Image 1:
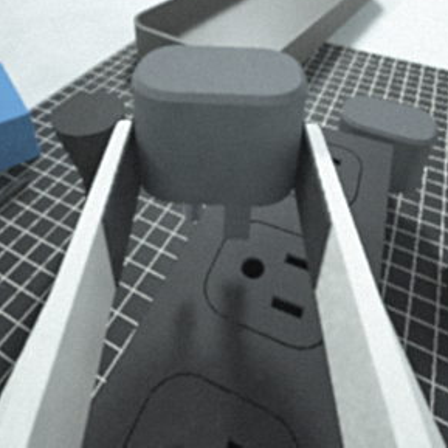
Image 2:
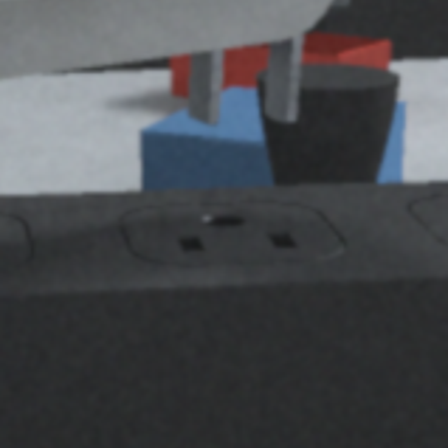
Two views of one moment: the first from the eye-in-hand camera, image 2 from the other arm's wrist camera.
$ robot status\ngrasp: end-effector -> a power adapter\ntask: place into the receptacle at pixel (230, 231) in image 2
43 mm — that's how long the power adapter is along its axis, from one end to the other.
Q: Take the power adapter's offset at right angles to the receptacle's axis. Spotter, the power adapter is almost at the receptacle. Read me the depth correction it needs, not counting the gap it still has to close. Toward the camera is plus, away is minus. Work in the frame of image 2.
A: +17.3 mm
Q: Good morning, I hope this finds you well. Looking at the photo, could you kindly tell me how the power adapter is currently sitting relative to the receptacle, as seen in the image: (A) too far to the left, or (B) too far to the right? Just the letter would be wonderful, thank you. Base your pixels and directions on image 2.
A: A
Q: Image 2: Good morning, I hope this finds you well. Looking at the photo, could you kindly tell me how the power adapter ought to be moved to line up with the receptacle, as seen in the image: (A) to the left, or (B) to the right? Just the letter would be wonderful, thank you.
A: B
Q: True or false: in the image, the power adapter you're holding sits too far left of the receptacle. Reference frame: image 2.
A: True
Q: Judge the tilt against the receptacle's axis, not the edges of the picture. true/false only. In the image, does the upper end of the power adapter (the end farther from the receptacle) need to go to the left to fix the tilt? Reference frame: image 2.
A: true
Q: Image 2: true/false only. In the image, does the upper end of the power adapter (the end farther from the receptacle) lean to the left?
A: false
